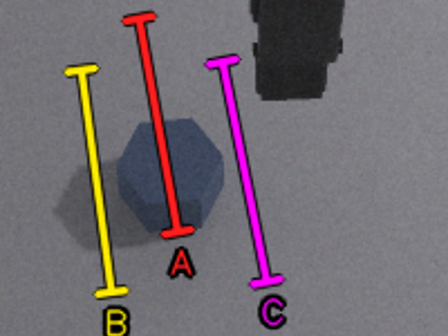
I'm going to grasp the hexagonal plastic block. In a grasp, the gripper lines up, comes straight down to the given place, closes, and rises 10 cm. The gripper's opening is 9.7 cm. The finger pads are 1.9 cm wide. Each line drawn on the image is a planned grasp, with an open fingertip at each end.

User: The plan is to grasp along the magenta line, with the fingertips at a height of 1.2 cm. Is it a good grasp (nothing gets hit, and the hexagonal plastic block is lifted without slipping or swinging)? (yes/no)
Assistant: no
